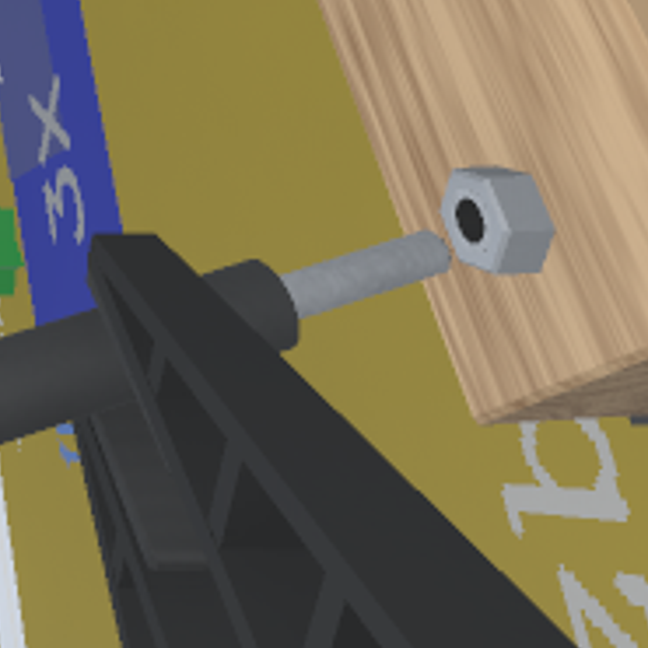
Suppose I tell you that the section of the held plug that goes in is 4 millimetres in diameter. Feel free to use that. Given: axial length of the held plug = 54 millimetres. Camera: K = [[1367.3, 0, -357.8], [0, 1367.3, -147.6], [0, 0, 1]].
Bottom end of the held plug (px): [439, 249]
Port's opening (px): [470, 220]
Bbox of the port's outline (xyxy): [456, 197, 484, 244]
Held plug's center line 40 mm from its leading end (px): [49, 374]
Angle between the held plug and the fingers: 76°
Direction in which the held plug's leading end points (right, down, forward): [0.96, -0.22, 0.18]
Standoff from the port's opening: 5 mm
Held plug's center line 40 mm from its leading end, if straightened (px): [14, 274]

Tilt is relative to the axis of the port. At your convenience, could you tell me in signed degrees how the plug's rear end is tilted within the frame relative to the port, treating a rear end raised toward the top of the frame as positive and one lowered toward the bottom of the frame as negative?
-12°

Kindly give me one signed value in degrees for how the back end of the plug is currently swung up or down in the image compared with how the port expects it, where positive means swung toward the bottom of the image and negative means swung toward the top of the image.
+12°

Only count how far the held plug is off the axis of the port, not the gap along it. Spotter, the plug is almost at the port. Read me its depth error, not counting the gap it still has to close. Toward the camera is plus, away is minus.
+3 mm

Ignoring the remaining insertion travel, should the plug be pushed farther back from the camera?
Yes.

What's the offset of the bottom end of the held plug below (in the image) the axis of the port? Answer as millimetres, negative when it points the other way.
2

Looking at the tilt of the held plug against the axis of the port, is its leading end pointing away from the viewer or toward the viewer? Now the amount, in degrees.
Away, 5°

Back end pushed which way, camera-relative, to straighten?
Away from the camera.
